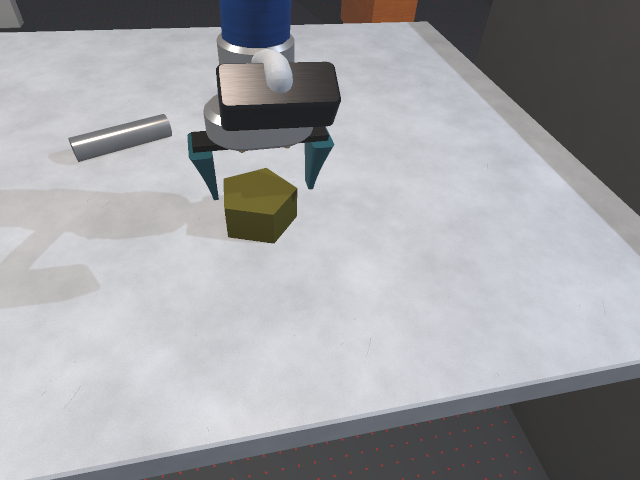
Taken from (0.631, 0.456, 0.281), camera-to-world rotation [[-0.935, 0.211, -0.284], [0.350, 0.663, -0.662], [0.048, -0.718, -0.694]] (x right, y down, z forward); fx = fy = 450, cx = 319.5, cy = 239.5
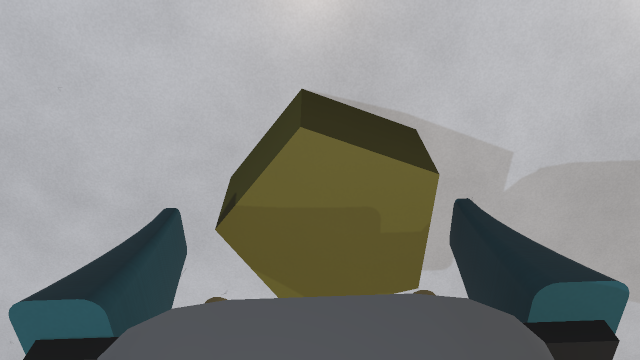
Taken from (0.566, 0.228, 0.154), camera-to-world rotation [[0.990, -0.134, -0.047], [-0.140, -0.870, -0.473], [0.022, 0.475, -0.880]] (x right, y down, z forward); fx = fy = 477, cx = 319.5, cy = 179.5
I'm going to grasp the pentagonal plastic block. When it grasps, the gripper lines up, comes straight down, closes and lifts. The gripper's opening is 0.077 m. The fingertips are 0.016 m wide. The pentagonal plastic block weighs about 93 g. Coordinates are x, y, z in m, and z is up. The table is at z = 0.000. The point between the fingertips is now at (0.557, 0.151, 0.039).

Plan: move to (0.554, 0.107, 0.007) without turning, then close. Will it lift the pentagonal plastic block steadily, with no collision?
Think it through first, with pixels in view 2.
Open fingertips: (225, 278) and (421, 271)
Their height above the table: 0.007 m
Way in: clear.
The fingers overlap it by 0.027 m from their tips.
They meet a corner or a slope.
That's too steep for friction to hold.
Answer: No.

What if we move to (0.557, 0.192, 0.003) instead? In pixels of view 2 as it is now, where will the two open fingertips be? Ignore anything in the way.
(174, 60) and (419, 52)

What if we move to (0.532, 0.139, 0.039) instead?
(113, 274) and (368, 265)
